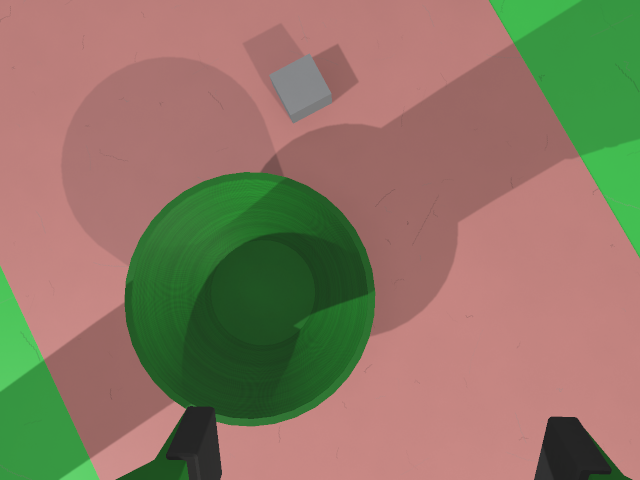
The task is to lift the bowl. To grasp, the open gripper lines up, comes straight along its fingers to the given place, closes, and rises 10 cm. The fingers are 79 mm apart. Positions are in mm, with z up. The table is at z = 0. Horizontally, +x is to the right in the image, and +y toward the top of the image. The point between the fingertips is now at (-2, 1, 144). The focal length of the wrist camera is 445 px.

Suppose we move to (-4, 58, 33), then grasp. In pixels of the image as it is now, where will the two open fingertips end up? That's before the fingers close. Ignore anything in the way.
(274, 241) and (431, 243)

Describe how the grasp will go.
It swings in the fingers, since they grip too far from its center of mass.

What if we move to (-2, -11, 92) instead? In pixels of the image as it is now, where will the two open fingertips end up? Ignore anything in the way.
(258, 421) and (476, 428)

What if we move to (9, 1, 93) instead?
(286, 387) and (507, 393)

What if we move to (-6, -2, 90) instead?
(248, 394) and (464, 400)

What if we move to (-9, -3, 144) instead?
(192, 456) and (512, 467)
